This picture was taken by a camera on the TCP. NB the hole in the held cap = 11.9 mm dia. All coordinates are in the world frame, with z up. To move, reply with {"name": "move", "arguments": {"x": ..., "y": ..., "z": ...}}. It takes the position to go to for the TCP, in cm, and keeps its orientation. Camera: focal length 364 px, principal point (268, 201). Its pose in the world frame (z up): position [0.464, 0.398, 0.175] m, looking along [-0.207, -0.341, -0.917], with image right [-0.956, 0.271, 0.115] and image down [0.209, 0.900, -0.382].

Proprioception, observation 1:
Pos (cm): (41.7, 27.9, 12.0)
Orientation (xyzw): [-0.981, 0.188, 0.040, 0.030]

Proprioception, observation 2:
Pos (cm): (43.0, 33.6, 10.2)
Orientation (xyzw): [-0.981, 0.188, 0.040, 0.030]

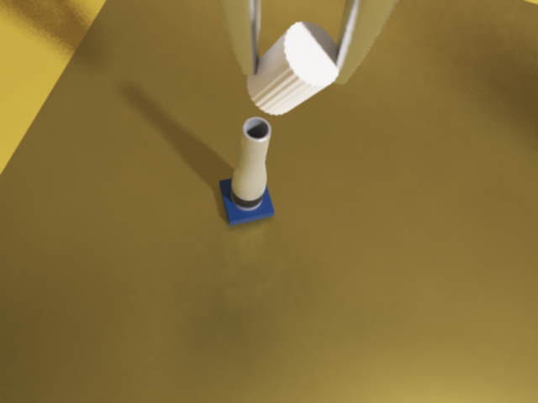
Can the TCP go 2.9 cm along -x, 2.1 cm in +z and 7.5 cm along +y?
{"name": "move", "arguments": {"x": 40.1, "y": 41.1, "z": 12.3}}
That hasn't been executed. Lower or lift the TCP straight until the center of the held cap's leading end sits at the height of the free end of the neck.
{"name": "move", "arguments": {"x": 43.0, "y": 33.6, "z": 7.5}}
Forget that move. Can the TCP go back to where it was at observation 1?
{"name": "move", "arguments": {"x": 41.7, "y": 27.9, "z": 12.0}}
